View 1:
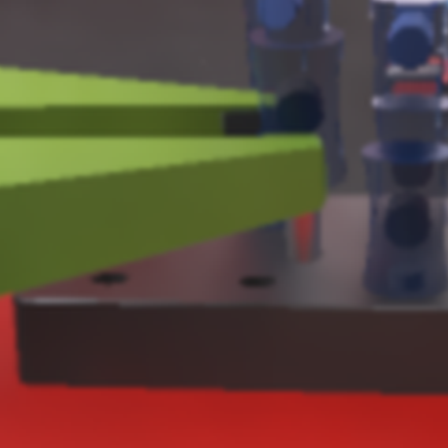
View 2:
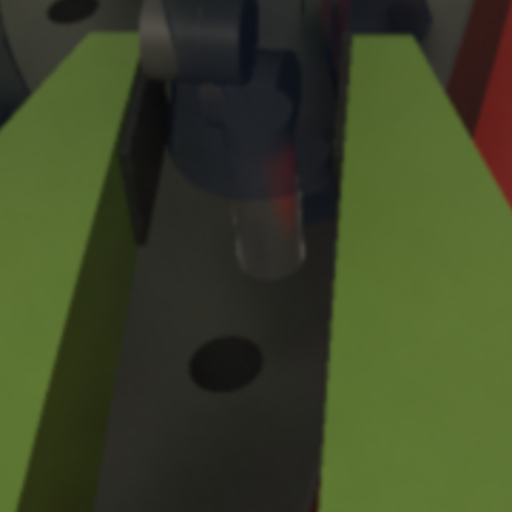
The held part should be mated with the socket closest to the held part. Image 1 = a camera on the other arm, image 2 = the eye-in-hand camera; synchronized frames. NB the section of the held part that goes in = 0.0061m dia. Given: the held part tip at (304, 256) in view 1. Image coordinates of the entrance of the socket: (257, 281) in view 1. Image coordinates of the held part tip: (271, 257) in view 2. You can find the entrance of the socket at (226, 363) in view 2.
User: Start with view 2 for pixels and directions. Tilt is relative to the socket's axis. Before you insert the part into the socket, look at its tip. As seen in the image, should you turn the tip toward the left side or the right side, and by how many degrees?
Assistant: The right side, 4.5 degrees
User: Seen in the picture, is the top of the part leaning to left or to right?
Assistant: right
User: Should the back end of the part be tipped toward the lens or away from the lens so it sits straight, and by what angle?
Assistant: Away from the lens, 3.6°
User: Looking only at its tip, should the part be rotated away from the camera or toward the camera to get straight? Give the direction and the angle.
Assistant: Toward the camera, 3.6°
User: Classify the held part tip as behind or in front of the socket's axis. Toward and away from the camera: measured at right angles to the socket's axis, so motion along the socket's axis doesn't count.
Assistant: Behind
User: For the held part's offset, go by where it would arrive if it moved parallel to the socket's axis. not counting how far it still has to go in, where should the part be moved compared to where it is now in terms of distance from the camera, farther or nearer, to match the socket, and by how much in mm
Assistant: nearer, 6.5 mm
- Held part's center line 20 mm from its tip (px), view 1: (300, 149)
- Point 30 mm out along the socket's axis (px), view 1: (254, 117)
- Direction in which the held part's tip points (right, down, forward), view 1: [0.01, 0.89, 0.45]
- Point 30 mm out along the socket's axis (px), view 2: (156, 113)
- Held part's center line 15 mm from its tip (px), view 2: (259, 138)
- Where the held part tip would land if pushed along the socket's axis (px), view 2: (281, 299)
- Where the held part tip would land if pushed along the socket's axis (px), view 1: (305, 287)
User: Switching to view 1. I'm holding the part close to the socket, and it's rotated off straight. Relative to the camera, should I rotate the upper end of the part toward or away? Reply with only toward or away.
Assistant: away
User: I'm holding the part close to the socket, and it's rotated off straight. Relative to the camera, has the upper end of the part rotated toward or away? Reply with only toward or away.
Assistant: toward
